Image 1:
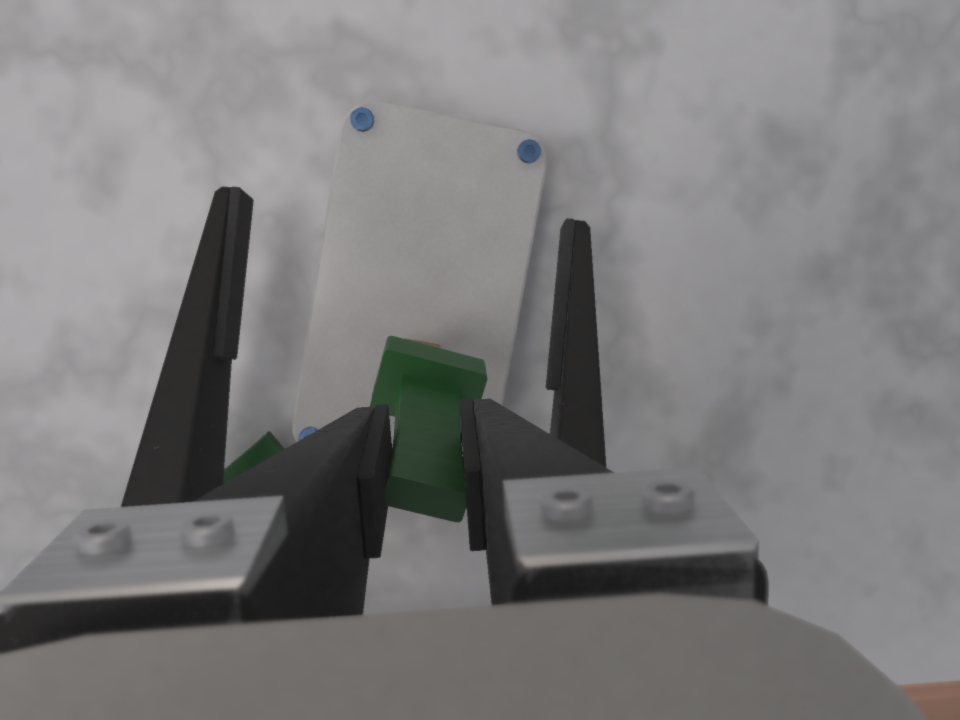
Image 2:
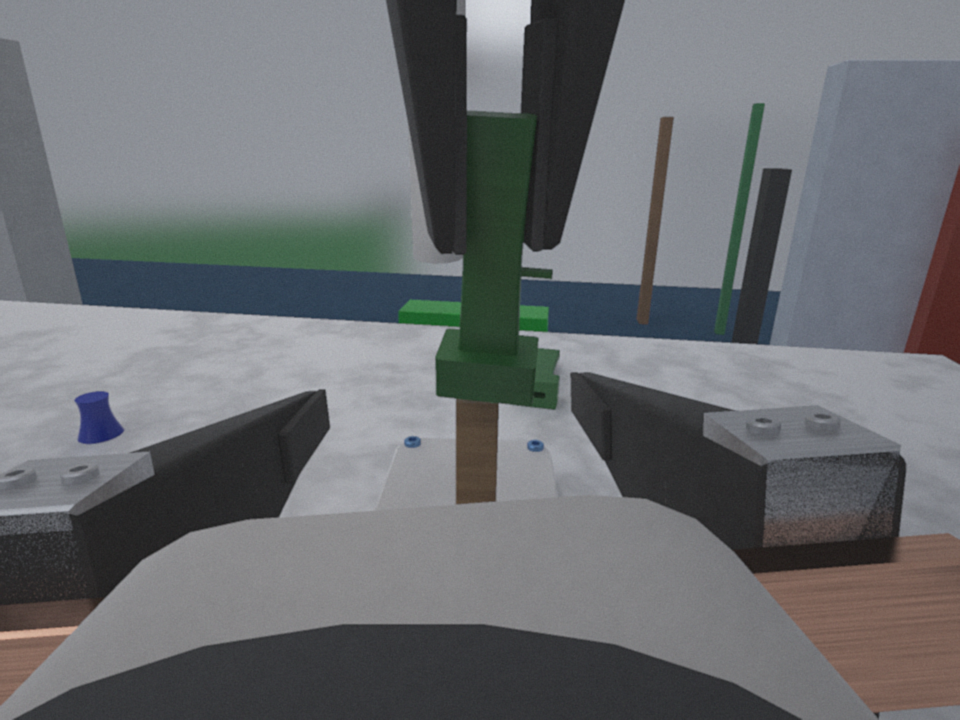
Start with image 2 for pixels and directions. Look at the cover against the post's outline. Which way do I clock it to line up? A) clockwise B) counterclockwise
B
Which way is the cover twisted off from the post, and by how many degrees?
Clockwise, 5.3°
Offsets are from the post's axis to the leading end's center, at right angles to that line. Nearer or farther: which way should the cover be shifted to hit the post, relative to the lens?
Farther
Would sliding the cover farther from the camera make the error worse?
No
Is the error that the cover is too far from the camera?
No
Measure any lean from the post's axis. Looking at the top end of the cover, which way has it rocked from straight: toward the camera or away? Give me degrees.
Toward the camera, 11.6°
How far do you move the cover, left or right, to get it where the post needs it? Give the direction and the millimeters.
2.2 mm left
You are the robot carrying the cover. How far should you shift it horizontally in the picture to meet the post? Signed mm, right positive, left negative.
-2.2 mm
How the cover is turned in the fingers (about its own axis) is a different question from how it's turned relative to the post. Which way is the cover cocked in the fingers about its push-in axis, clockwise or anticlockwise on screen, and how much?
clockwise, 19.2°
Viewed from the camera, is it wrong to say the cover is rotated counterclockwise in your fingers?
Yes
